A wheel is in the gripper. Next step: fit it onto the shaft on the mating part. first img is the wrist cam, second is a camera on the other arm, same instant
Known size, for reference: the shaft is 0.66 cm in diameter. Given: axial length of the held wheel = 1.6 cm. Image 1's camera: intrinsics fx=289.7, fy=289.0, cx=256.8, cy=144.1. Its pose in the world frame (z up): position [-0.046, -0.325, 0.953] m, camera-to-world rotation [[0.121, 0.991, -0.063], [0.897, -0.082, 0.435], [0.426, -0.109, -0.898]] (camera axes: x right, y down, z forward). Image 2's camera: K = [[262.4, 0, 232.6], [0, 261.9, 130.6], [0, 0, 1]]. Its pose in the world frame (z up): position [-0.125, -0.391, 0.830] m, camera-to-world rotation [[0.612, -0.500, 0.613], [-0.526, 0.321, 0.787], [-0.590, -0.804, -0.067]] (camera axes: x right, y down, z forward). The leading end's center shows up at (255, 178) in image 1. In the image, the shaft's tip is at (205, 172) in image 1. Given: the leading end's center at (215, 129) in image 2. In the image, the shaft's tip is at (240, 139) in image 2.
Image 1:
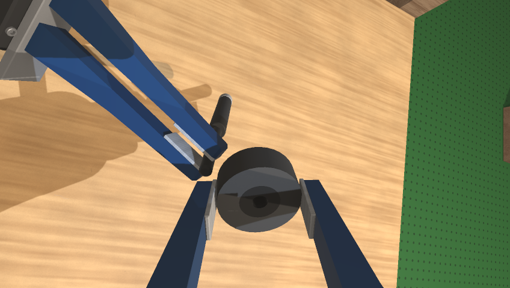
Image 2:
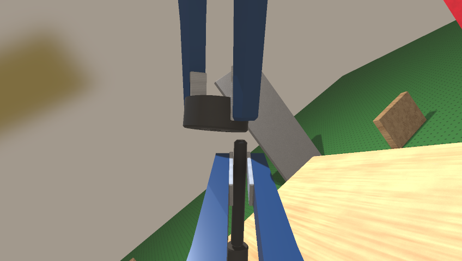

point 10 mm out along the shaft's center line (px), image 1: (202, 182)
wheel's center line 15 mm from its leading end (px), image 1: (259, 199)
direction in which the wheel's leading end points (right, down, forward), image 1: [-0.11, -0.51, 0.85]
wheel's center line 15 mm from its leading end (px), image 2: (217, 104)
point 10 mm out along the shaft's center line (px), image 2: (241, 119)
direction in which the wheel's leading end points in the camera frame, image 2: [-0.07, 1.00, -0.05]
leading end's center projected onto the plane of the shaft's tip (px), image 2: (215, 134)
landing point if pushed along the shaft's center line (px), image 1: (255, 175)

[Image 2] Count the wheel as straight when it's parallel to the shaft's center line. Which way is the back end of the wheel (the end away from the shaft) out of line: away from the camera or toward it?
Away from the camera

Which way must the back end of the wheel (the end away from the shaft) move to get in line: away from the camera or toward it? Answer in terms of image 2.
Toward it

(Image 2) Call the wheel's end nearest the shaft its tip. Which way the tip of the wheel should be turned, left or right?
It should be turned to the right.

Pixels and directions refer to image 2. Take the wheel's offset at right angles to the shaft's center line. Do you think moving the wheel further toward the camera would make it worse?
No

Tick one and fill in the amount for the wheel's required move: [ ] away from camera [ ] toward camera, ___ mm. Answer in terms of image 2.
Toward camera, 20.6 mm

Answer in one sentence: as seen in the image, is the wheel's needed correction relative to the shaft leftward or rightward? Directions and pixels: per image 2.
Its needed correction is rightward.

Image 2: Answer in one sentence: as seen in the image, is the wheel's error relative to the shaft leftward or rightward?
Its error is leftward.

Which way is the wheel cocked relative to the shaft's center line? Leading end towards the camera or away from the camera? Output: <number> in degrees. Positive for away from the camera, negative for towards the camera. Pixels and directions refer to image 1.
-6.5
